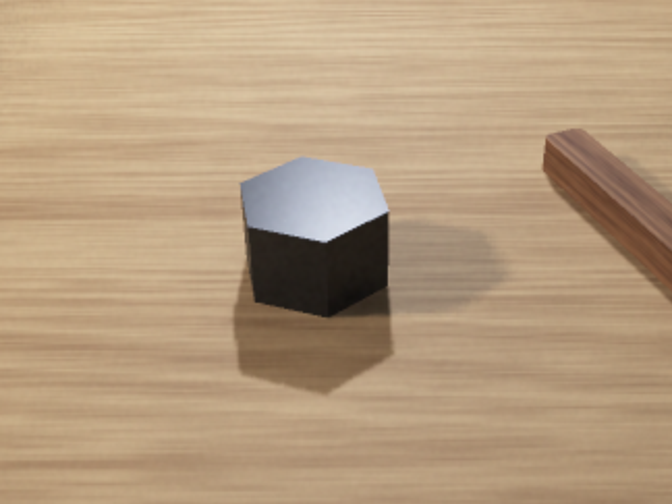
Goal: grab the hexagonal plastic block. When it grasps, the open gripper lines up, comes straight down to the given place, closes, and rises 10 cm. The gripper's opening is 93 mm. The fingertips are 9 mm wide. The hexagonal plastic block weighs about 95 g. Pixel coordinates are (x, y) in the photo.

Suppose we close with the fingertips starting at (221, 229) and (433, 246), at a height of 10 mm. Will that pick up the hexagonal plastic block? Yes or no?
Yes
